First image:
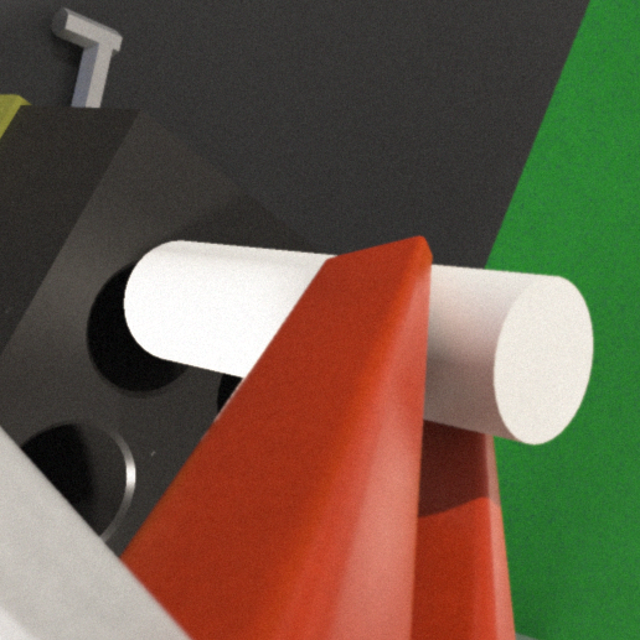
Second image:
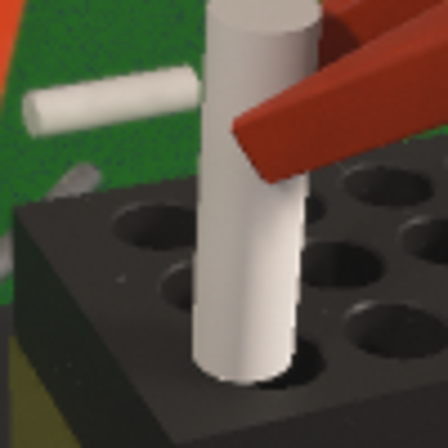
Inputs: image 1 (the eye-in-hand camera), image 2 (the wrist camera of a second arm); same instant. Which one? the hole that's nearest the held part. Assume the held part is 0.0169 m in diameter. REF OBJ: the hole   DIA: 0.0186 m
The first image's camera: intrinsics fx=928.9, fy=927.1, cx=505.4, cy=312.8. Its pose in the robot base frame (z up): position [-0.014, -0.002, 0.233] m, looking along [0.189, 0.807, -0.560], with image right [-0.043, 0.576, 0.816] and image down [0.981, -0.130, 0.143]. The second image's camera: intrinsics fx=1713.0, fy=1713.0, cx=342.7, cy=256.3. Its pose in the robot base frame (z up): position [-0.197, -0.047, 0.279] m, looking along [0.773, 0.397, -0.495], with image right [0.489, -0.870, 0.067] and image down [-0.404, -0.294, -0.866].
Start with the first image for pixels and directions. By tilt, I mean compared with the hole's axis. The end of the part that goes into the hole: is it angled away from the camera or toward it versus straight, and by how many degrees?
Away from the camera, 3°
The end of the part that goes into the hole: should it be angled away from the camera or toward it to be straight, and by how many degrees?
Toward the camera, 3°
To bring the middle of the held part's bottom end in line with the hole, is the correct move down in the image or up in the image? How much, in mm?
Down, 4.6 mm
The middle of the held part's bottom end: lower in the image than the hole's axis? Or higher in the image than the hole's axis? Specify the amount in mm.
Higher, 4.6 mm
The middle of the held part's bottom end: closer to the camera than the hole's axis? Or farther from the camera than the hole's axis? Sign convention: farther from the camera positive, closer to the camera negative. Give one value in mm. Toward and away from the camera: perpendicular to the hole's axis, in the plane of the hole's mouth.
2.0
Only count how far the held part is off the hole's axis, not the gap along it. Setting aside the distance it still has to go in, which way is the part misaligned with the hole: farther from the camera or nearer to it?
Farther
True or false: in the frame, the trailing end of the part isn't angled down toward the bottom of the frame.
True
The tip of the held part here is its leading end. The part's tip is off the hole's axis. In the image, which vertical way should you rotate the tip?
Up
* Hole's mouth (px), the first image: [153, 327]
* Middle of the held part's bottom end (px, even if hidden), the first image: [176, 299]
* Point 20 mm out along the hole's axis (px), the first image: [247, 351]
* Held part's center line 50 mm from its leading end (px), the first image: [439, 342]
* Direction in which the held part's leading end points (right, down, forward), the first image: [-0.79, -0.10, 0.61]
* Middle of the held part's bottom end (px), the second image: [241, 356]
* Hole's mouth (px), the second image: [270, 355]
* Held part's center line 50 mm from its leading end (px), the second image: [258, 93]
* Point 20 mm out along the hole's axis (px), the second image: [275, 253]
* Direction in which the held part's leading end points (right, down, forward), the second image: [-0.08, 0.83, 0.55]
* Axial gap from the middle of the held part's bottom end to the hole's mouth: 0.7 mm
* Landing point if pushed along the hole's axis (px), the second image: [241, 359]
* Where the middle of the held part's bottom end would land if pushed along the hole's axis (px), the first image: [173, 299]
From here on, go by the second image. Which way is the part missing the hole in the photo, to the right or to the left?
It's missing it to the left.
